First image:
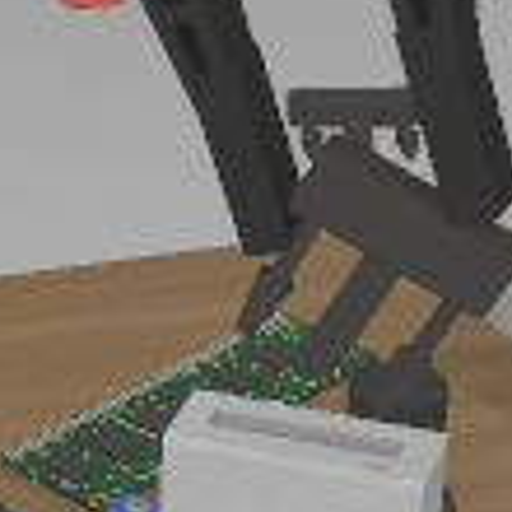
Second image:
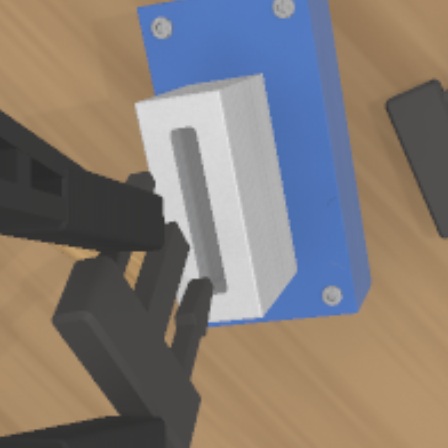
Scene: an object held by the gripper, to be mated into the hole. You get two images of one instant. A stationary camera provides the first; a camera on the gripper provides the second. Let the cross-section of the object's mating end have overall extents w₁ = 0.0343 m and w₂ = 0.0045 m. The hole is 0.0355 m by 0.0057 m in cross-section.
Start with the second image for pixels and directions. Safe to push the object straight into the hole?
No. Swing the object's back end 4° left and 26° up in the image, pivoting on its leading end. Roll it 5° clockwise, as seen from its back end. Shift the object 0.7 mm right and 0.9 mm up in the image. Then guide it straight in.

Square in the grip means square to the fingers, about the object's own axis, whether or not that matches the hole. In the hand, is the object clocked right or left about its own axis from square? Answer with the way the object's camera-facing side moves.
left
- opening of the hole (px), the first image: [304, 433]
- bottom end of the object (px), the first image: [311, 367]
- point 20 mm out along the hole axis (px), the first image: [310, 335]
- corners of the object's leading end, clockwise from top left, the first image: [239, 317], [389, 404], [385, 418], [233, 330]
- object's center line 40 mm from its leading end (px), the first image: [429, 195]
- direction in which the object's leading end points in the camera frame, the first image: [-0.38, 0.65, 0.66]
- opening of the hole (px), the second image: [199, 213]
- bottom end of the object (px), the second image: [173, 234]
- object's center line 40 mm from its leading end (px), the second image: [123, 394]
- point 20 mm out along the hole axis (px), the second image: [166, 237]
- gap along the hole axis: 14.2 mm
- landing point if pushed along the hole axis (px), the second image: [196, 217]
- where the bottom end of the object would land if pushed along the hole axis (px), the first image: [307, 436]
